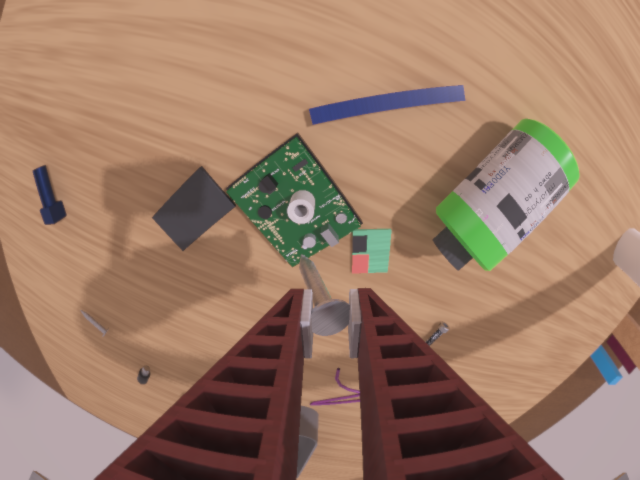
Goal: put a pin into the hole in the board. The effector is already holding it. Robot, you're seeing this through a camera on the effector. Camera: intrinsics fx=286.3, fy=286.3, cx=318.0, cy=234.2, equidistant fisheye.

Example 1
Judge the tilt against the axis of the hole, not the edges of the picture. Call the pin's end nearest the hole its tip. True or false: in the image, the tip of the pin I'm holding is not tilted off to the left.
False

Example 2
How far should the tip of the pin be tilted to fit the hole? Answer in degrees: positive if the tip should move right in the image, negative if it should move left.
+16°

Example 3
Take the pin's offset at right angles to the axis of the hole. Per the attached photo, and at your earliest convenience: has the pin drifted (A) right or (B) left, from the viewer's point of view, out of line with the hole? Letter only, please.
A

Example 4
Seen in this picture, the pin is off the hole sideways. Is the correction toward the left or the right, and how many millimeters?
Toward the left, 4.0 mm

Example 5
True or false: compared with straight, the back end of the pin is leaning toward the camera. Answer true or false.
true

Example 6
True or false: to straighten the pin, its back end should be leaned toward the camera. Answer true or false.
false

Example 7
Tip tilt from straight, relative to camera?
6° away from the camera.
